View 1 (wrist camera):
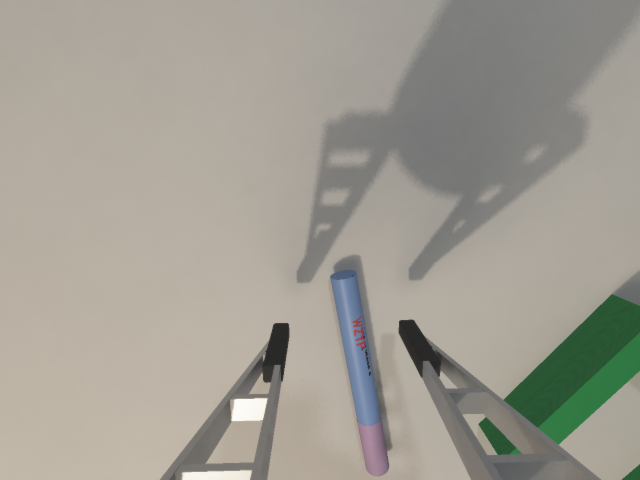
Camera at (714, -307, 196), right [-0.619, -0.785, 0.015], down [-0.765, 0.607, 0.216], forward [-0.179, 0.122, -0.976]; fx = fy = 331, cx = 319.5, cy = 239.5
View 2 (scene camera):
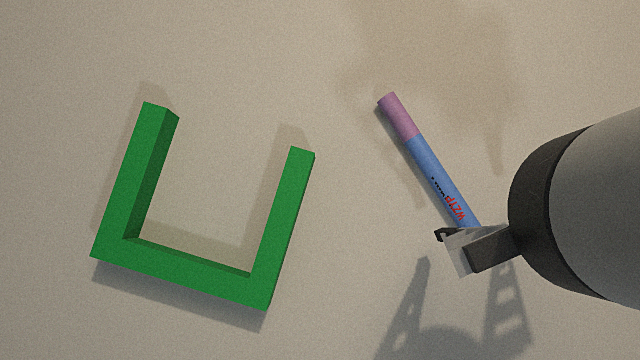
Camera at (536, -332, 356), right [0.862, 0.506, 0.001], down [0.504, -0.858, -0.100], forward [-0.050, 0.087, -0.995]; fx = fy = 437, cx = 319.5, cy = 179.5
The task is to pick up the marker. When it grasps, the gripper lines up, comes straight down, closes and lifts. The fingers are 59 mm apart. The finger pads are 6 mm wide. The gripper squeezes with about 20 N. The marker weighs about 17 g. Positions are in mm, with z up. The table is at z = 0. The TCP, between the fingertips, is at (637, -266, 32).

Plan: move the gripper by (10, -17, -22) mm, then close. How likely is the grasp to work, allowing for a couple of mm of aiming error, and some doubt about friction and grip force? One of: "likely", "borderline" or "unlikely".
borderline
